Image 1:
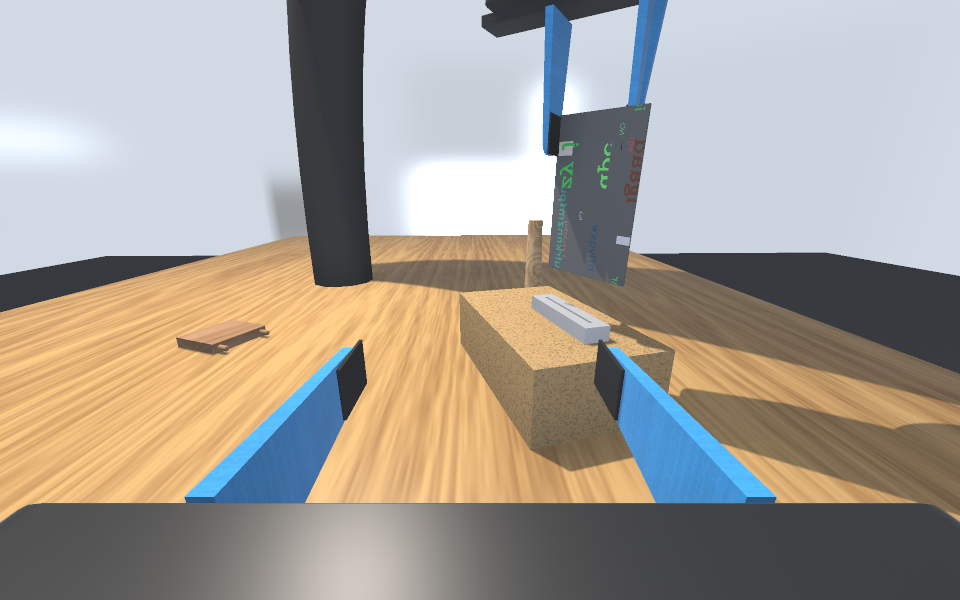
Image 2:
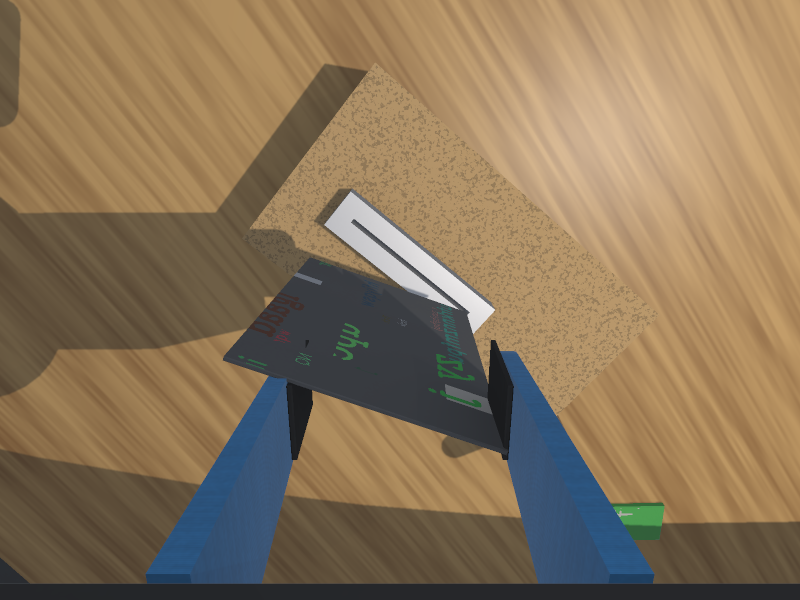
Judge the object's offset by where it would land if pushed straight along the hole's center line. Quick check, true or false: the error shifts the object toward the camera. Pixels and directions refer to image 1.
True
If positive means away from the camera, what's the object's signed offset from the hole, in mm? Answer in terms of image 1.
-2.4 mm
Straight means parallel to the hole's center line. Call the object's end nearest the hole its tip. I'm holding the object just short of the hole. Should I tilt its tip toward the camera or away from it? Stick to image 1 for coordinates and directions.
Toward the camera.
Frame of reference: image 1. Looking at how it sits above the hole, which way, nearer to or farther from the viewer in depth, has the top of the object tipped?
Toward the viewer
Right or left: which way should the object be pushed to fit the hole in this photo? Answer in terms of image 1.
It should be pushed to the left.
